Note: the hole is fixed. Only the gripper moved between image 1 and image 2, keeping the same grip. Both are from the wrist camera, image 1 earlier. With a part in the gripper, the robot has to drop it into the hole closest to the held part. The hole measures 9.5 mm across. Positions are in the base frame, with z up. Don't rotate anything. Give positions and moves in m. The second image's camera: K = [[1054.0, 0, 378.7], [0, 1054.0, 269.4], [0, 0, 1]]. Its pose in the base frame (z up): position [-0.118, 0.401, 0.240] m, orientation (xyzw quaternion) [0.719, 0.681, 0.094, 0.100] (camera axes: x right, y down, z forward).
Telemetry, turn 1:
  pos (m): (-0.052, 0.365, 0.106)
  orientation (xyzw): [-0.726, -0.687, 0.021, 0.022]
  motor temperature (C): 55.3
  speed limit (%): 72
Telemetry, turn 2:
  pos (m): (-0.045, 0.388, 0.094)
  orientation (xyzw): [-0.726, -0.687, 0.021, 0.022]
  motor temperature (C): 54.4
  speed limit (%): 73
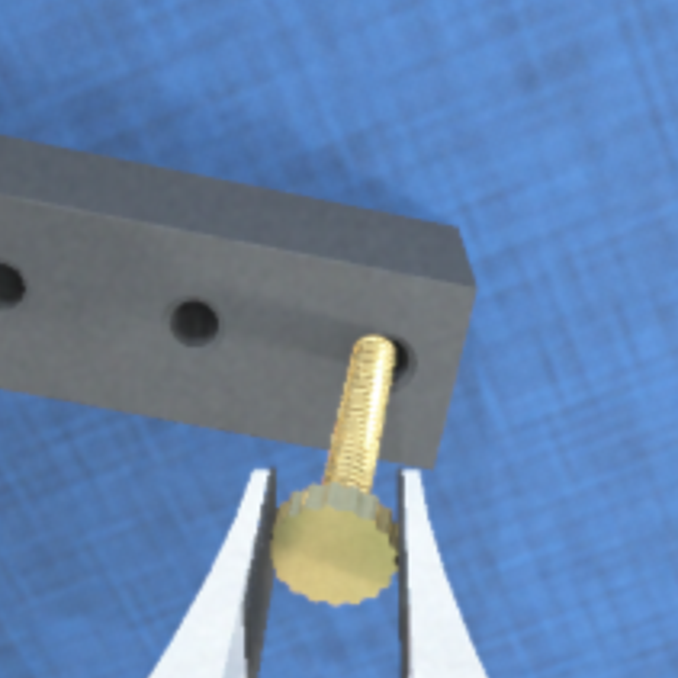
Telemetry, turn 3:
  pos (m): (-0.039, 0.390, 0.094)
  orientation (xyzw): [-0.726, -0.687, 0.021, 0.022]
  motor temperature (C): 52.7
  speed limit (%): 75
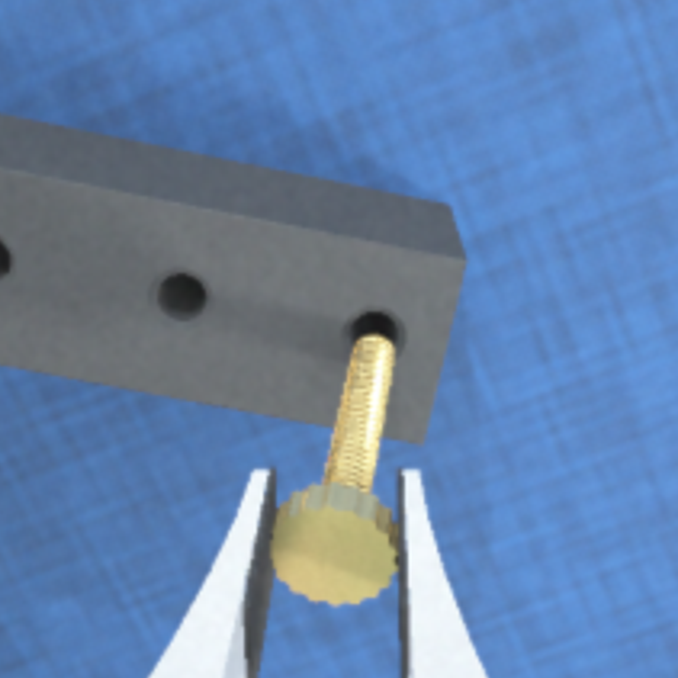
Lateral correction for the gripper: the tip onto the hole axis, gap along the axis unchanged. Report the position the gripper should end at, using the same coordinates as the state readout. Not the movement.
(-0.042, 0.390, 0.094)
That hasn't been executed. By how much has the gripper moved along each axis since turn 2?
(0.006, 0.002, 0.000)
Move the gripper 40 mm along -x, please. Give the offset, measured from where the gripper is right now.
(-0.040, 0.000, 0.000)
